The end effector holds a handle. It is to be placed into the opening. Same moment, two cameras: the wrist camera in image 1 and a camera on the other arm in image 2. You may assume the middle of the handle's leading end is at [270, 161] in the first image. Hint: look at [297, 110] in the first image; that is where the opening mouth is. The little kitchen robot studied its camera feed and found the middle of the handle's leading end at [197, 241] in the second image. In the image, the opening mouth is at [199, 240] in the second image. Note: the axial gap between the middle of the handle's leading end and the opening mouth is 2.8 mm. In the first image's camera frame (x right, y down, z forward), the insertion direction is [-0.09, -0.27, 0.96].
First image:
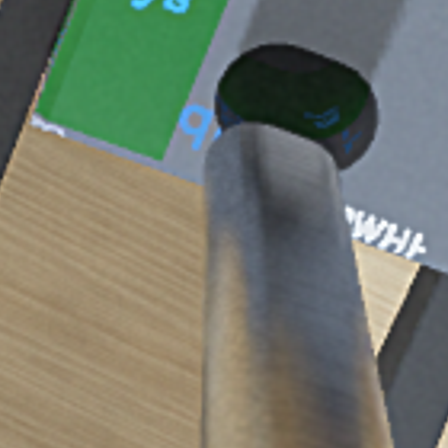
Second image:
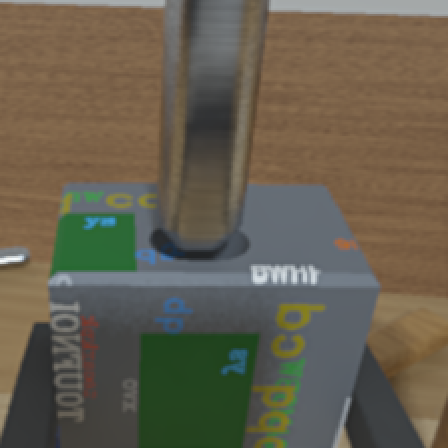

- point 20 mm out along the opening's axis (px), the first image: [306, 182]
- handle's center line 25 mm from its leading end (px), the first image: [279, 262]
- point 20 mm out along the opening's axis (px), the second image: [208, 126]
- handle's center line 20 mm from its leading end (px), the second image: [207, 120]
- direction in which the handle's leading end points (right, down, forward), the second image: [-0.03, 0.79, 0.61]
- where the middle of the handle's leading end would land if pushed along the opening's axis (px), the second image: [196, 256]
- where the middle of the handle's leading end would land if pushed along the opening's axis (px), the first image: [269, 151]
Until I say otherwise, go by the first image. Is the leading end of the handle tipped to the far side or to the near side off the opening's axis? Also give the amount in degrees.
0 deg
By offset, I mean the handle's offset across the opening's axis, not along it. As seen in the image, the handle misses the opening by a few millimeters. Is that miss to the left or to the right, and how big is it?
To the left, 3 mm
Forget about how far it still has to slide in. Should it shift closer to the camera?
Yes
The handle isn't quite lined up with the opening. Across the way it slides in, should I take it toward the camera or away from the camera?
toward
